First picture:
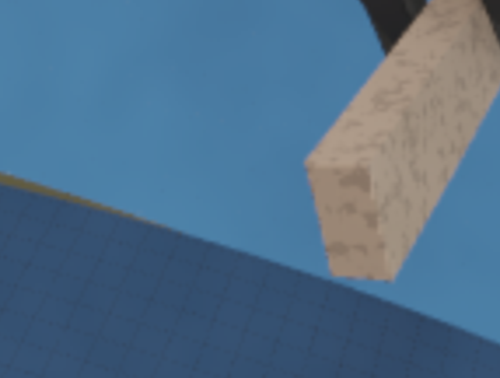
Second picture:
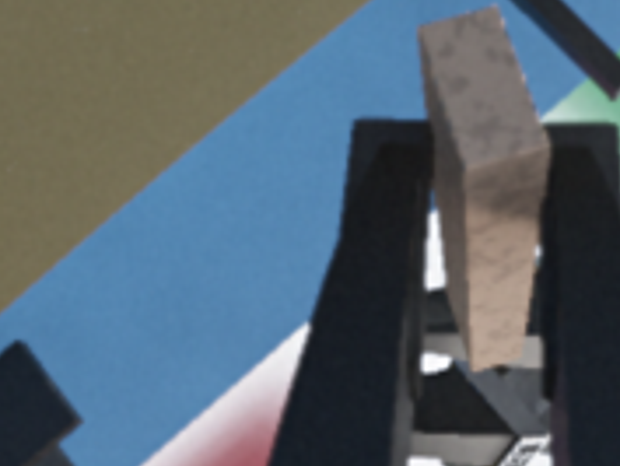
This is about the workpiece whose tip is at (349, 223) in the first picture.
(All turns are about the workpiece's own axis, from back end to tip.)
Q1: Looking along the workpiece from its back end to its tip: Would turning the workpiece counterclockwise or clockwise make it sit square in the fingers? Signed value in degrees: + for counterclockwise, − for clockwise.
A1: -18
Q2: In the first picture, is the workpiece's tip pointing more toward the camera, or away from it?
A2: toward
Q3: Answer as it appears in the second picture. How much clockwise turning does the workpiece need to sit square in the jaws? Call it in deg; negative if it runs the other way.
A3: 18
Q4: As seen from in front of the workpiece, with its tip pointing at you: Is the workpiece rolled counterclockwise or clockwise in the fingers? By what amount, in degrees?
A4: 18° clockwise
